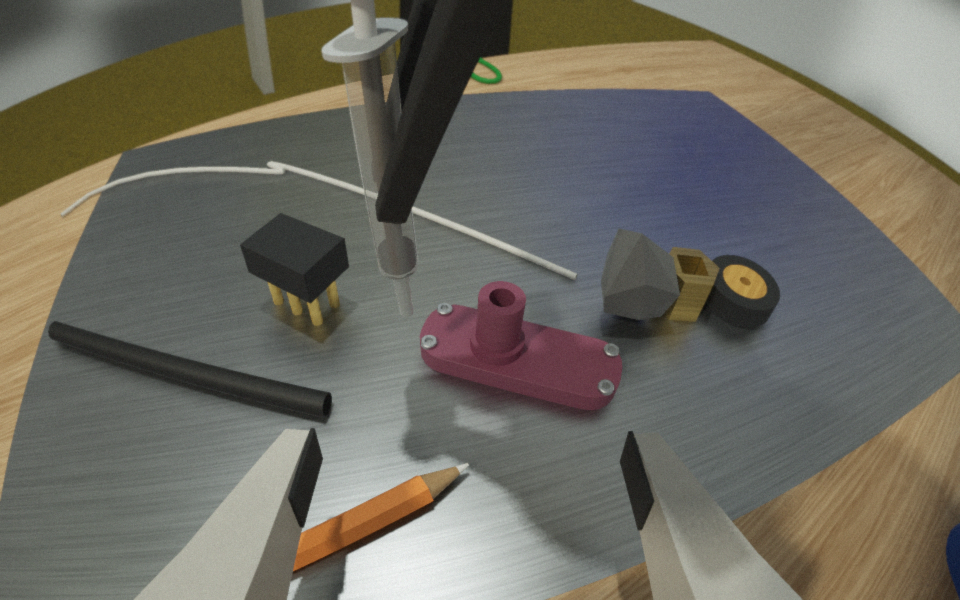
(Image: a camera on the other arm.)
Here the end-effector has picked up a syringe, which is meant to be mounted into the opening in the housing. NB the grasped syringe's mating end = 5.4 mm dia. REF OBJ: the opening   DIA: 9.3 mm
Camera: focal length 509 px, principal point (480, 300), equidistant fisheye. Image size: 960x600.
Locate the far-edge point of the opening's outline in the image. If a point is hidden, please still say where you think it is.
(501, 288)
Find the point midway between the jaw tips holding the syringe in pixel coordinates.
(385, 196)
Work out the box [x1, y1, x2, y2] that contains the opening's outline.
[489, 288, 515, 307]
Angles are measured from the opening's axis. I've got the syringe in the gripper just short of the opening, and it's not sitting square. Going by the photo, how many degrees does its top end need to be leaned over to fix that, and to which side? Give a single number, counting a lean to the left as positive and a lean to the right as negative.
-3°
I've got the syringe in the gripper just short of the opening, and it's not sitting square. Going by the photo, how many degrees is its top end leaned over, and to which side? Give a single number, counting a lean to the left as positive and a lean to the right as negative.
3°
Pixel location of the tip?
(406, 312)
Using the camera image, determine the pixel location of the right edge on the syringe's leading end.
(413, 312)
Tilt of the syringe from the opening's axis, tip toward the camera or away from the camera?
away
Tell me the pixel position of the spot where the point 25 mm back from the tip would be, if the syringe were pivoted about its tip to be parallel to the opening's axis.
(402, 255)
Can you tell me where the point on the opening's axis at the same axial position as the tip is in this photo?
(502, 296)
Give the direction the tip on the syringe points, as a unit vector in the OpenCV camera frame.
[0.00, 0.65, 0.76]
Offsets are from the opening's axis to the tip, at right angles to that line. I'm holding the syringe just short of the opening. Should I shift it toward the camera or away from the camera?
I should shift it away from the camera.
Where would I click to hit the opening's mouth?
(502, 297)
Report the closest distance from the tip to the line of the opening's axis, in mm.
34
